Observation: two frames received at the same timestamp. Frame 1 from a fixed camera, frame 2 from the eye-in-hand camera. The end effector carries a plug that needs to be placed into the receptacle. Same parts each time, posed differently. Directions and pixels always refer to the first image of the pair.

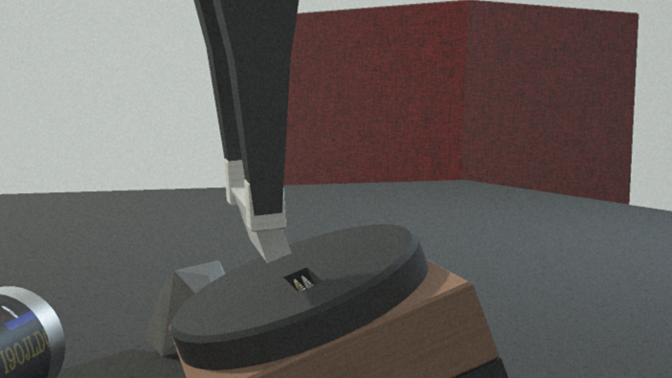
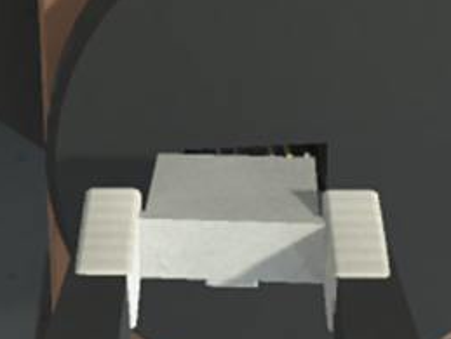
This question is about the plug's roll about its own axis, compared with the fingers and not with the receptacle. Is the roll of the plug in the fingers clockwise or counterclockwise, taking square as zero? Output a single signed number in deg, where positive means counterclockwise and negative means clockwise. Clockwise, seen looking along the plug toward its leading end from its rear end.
0
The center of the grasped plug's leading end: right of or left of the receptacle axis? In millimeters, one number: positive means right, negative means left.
-6.1
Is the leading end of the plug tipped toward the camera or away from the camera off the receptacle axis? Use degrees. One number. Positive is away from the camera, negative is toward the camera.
+9
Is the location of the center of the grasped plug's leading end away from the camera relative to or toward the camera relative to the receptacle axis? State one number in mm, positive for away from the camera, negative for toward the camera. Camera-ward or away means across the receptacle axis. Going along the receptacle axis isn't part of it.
-6.4
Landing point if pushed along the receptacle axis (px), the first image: (287, 290)
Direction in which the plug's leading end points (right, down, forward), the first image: [0.33, 0.91, 0.26]

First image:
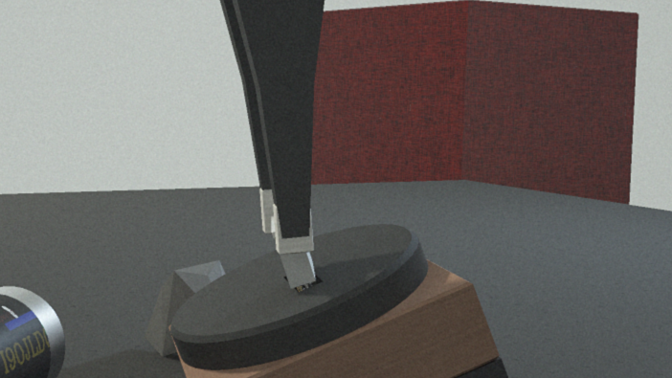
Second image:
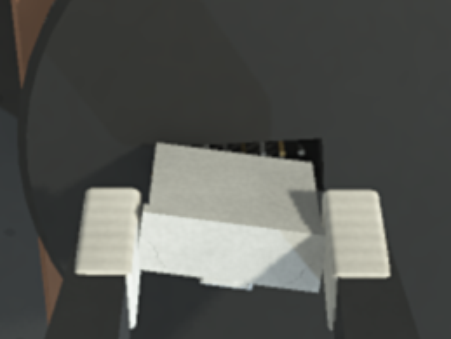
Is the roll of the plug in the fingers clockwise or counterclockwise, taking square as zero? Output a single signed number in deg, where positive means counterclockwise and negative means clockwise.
-8
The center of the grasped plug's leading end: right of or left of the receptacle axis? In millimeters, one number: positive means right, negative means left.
+0.4
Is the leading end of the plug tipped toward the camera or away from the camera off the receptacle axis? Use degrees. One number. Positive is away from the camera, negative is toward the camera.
0
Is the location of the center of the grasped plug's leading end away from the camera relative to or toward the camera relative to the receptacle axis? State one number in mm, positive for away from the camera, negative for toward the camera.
-2.3
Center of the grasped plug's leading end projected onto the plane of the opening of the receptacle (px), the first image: (304, 280)
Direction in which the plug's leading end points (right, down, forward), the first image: [0.31, 0.94, 0.11]
